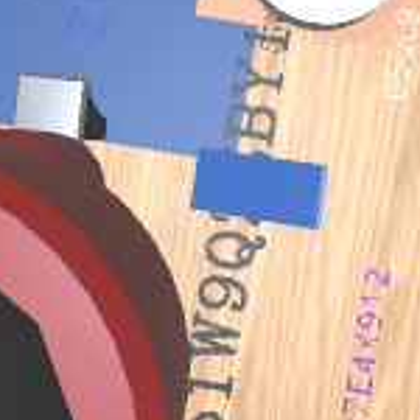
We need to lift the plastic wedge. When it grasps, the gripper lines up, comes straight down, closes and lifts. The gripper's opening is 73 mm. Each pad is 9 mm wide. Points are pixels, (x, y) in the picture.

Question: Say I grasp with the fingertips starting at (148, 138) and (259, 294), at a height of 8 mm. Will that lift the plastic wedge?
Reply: No.
